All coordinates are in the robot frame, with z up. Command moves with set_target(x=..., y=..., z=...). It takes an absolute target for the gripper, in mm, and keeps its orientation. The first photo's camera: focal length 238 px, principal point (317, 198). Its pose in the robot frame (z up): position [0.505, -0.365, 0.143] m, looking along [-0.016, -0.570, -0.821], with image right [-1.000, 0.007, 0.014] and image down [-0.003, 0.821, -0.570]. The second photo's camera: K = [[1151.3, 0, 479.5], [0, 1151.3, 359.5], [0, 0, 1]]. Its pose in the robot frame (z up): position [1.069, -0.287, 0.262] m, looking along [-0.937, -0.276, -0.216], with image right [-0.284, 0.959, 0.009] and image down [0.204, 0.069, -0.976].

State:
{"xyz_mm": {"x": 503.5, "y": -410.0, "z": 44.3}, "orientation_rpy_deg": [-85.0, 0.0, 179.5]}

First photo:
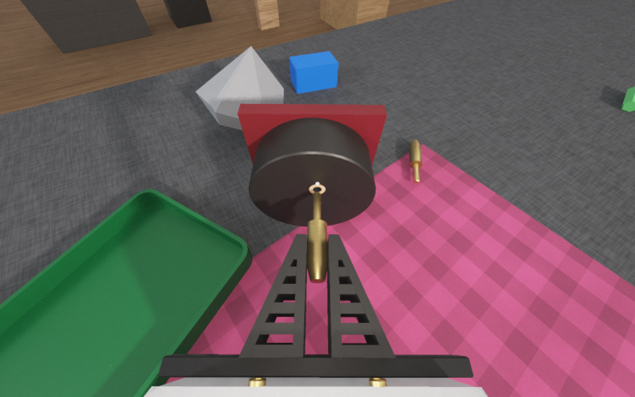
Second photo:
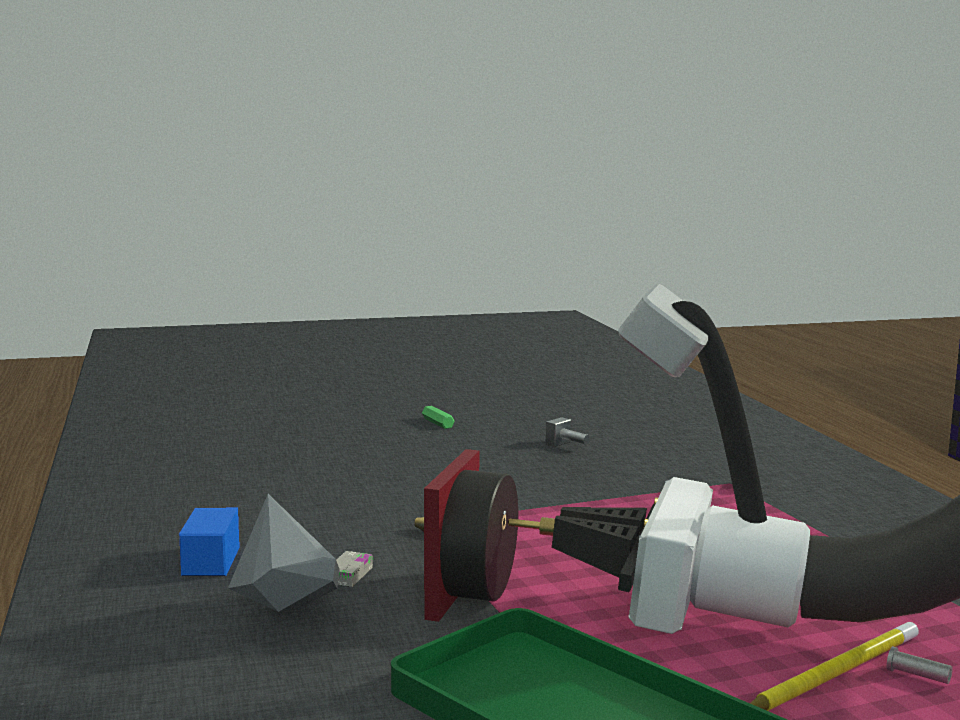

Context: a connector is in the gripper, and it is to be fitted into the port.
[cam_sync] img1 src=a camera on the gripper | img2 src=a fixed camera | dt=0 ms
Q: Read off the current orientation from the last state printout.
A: [-85.0, 0.0, 179.5]
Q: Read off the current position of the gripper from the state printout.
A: {"x": 503.5, "y": -410.0, "z": 44.3}
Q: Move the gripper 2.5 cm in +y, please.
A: set_target(x=503.5, y=-385.0, z=44.3)
